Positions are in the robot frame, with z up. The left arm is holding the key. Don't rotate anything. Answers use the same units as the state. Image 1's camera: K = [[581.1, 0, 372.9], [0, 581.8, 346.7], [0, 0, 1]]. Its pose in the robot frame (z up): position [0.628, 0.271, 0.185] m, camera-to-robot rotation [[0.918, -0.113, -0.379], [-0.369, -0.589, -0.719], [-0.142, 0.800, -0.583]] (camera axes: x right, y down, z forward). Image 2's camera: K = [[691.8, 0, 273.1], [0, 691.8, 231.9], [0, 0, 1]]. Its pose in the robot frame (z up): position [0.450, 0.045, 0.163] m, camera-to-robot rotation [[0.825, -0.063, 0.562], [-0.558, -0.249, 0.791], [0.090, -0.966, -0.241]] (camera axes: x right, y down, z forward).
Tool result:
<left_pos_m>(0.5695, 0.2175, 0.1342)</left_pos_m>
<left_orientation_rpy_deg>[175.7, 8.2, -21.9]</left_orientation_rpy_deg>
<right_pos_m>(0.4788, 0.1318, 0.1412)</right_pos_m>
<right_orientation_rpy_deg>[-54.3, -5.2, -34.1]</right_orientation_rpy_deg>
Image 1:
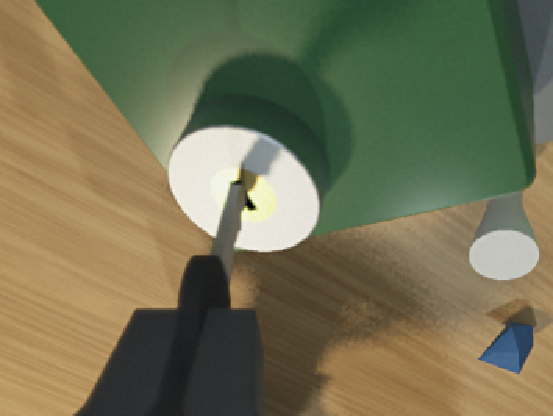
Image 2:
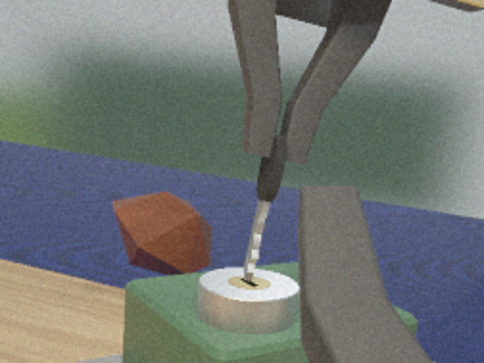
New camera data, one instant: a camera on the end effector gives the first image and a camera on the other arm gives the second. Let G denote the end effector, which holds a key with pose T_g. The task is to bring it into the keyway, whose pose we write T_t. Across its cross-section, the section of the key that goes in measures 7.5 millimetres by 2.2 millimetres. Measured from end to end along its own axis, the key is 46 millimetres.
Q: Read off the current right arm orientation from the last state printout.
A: [-54.3, -5.2, -34.1]
